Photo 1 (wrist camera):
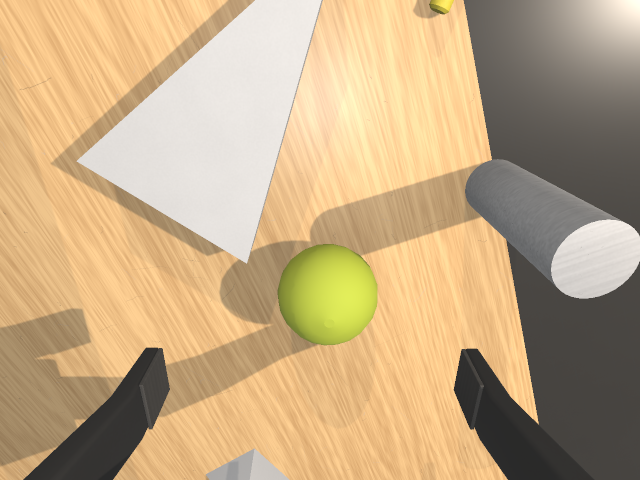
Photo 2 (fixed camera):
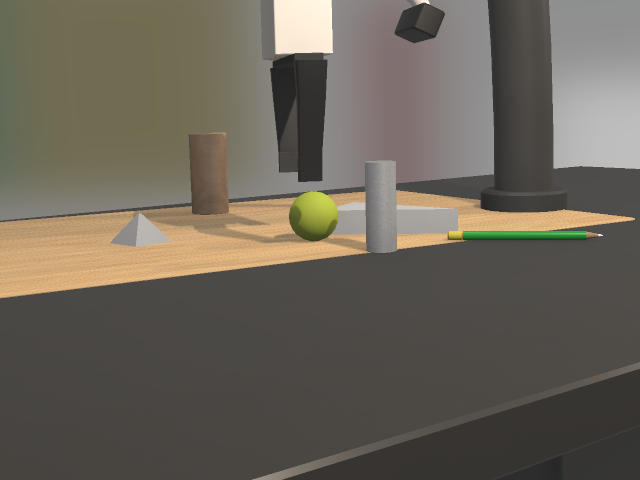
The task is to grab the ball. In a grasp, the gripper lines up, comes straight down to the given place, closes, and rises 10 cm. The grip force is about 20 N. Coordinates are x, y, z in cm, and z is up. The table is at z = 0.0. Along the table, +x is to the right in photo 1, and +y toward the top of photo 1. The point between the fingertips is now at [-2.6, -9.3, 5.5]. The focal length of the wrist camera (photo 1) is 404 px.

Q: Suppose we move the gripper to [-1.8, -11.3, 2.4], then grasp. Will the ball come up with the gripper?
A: No

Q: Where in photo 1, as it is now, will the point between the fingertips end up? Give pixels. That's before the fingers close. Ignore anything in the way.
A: [330, 355]

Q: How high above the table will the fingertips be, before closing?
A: 2.4 cm
